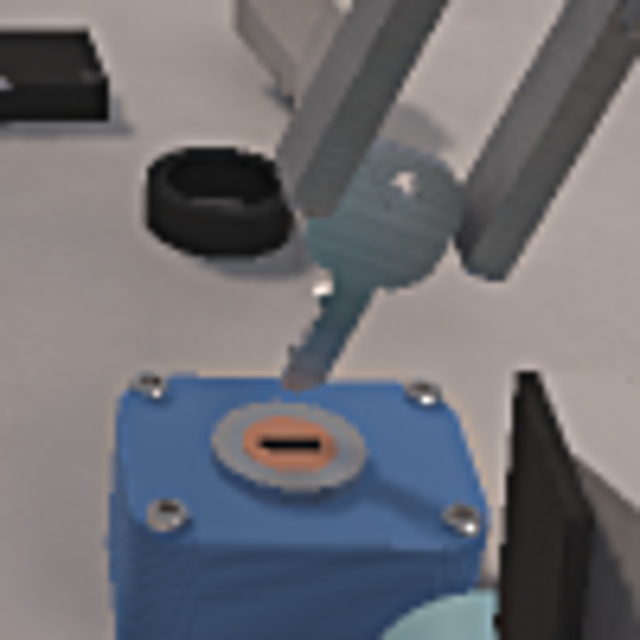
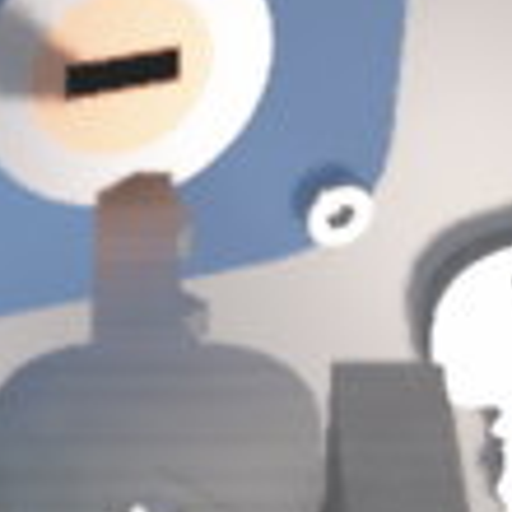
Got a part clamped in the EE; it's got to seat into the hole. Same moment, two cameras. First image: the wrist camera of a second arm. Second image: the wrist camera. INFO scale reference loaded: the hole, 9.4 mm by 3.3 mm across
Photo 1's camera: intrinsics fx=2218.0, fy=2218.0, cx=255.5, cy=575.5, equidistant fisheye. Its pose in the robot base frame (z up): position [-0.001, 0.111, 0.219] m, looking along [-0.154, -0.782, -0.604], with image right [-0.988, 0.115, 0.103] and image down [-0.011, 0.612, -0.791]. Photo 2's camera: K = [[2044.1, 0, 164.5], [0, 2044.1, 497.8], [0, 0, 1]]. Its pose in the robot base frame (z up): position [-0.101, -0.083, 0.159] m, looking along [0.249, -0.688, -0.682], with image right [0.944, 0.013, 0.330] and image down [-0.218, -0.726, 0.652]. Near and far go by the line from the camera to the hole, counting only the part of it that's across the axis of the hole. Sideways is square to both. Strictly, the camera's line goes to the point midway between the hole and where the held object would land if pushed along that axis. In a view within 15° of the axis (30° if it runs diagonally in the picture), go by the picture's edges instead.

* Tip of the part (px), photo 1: [288, 385]
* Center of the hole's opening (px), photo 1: [289, 444]
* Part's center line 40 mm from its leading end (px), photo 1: [406, 173]
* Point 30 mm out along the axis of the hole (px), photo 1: [312, 275]
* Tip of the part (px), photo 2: [155, 184]
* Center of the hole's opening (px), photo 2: [123, 72]
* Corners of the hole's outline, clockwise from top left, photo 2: [64, 63], [182, 43], [181, 81], [65, 101]
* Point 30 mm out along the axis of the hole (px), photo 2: [266, 302]
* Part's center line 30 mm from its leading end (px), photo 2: [153, 445]
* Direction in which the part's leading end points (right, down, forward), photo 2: [0.00, -0.68, 0.73]
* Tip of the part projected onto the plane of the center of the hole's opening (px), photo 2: [126, 136]
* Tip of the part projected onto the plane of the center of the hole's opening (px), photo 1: [283, 423]
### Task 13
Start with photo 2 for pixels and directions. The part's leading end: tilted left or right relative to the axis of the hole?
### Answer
Right
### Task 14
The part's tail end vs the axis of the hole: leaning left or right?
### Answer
Left
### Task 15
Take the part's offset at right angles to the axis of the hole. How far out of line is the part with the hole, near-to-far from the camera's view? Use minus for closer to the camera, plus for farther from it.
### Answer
+5.3 mm
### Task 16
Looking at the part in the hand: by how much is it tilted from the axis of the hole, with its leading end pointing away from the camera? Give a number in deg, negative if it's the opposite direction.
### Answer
9
